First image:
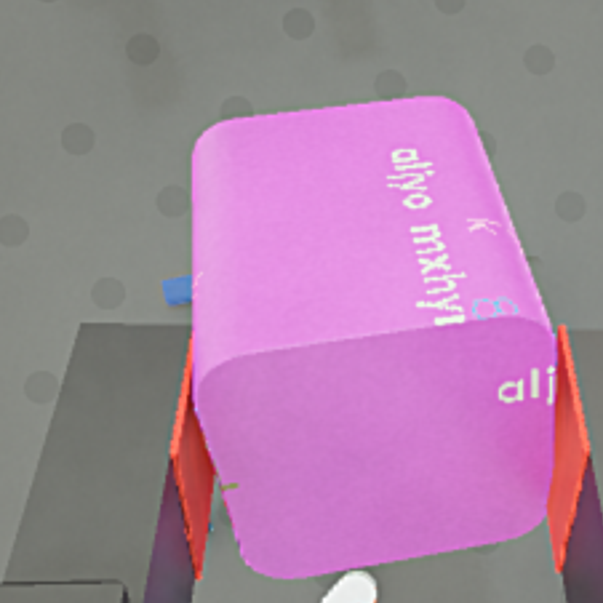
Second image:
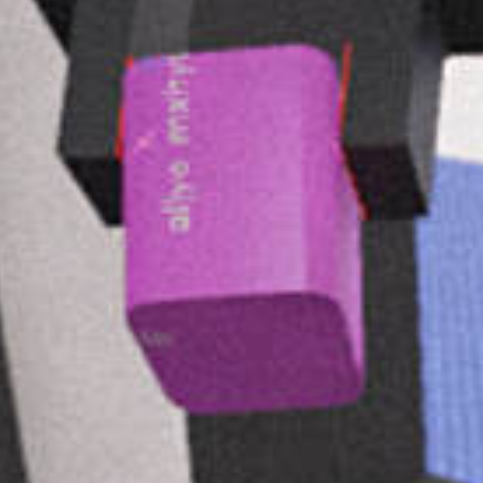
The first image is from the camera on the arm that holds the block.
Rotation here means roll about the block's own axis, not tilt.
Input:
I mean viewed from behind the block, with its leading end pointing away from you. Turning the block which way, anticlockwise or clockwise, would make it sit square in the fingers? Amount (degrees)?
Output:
clockwise, 6°

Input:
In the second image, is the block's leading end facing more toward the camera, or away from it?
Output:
toward
